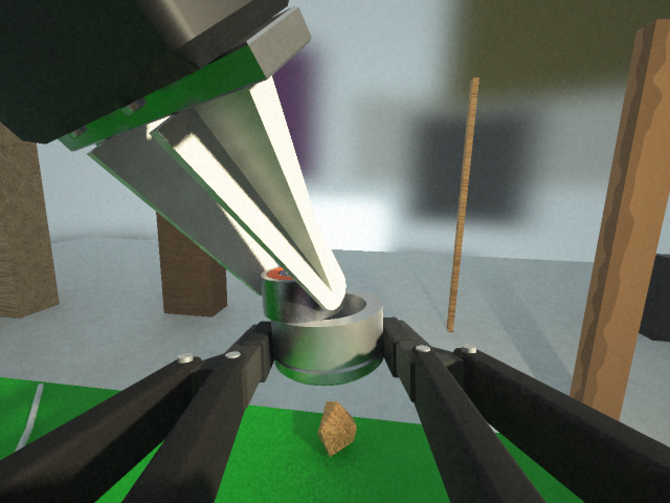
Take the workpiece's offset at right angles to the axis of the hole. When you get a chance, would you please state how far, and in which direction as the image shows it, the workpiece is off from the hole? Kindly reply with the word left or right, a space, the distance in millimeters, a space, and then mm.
left 10 mm

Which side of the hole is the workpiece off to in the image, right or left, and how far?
Left, 10 mm
